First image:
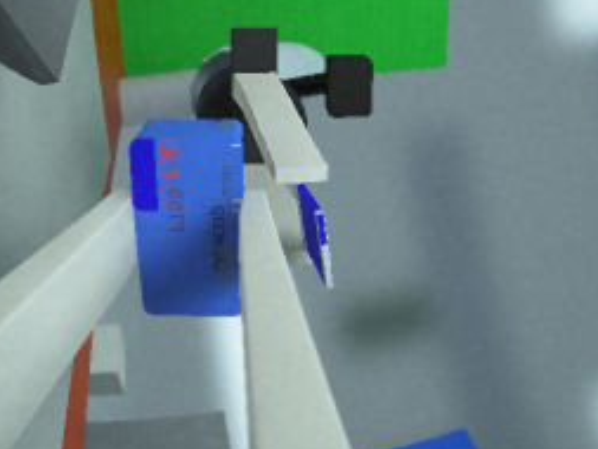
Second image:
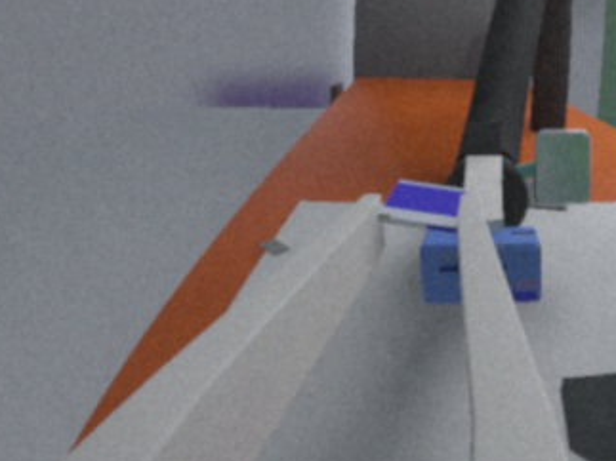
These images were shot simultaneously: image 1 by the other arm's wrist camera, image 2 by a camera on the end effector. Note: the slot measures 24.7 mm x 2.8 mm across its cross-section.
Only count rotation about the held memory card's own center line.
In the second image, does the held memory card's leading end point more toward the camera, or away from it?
Away
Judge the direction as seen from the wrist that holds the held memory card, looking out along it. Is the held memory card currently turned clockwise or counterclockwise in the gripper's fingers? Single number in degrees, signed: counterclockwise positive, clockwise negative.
-9
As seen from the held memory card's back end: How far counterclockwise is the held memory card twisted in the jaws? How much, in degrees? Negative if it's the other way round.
-9
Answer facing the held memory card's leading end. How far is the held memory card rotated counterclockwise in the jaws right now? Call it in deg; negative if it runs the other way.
9
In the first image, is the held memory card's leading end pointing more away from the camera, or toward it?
Toward
